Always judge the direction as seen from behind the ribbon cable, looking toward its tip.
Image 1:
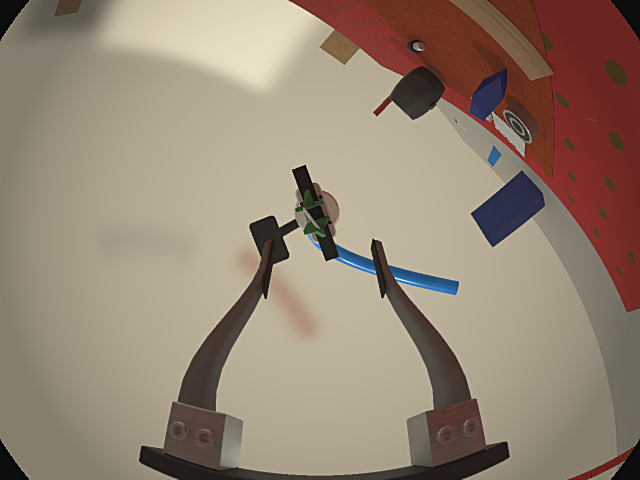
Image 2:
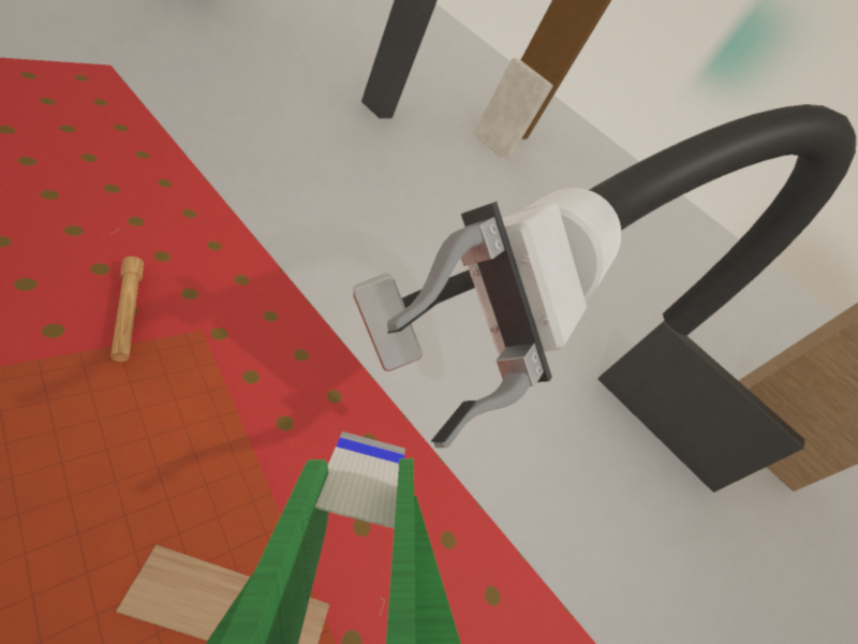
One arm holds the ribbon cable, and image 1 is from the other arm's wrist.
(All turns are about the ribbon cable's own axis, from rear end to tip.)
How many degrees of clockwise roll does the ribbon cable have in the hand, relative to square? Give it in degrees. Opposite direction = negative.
16.4

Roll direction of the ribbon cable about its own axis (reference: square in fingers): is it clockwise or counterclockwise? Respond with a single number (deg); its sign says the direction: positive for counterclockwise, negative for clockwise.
-16.4

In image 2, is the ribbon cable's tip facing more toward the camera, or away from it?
Away
